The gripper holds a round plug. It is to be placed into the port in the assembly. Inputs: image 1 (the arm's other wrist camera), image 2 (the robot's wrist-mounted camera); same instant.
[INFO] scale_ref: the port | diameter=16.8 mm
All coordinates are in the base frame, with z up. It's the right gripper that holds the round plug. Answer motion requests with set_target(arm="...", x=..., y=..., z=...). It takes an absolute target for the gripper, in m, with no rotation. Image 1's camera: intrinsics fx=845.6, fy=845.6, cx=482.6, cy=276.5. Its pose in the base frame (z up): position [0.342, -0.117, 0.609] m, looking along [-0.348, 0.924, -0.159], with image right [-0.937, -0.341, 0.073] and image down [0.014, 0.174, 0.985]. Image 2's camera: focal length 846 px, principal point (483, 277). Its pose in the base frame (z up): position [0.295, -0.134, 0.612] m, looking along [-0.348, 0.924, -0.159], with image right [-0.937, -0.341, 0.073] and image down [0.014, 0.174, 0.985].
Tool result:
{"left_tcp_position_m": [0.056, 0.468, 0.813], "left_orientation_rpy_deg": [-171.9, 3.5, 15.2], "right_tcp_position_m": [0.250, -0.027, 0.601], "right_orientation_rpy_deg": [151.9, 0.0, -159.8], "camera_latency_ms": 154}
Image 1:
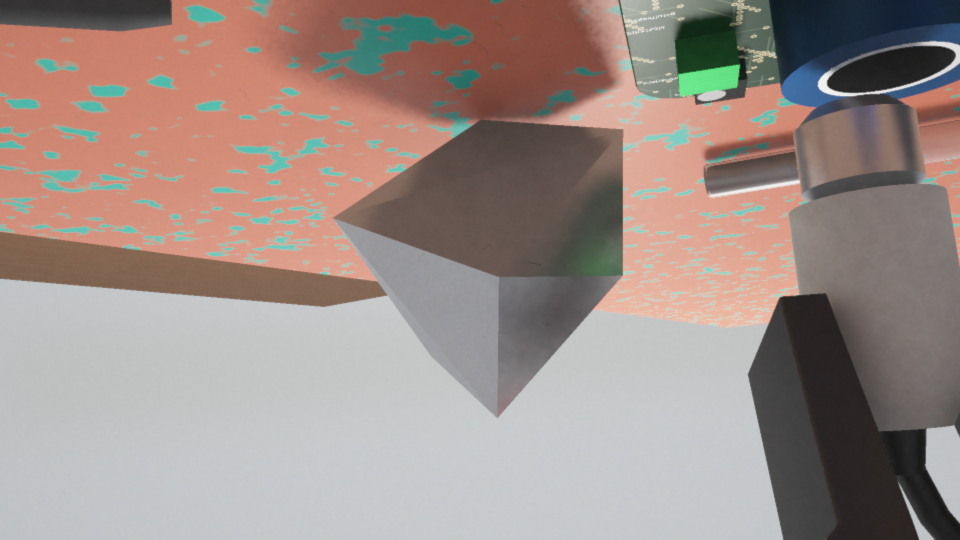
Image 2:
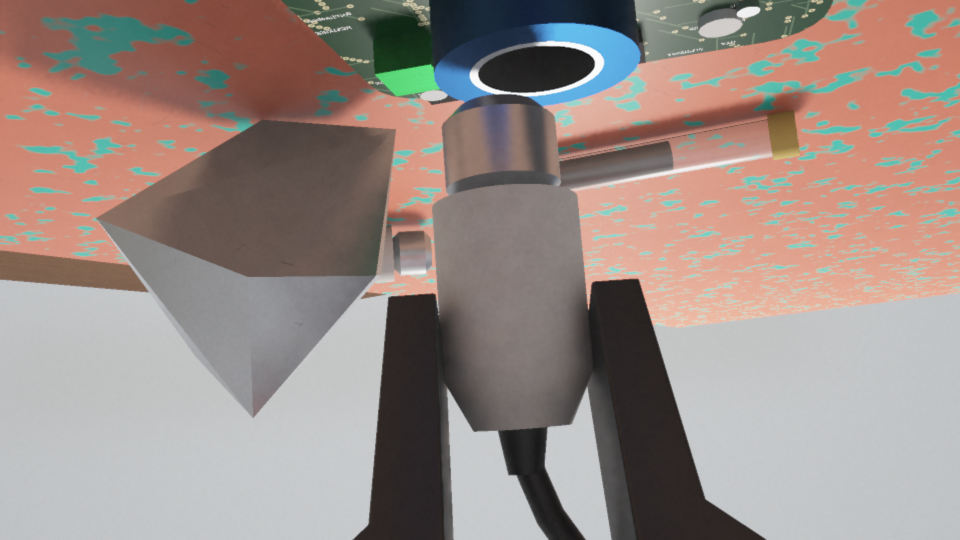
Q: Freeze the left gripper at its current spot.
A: set_target(arm="left", x=0.056, y=0.468, z=0.813)

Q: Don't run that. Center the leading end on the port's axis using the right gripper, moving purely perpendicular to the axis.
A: set_target(arm="right", x=0.245, y=-0.030, z=0.601)
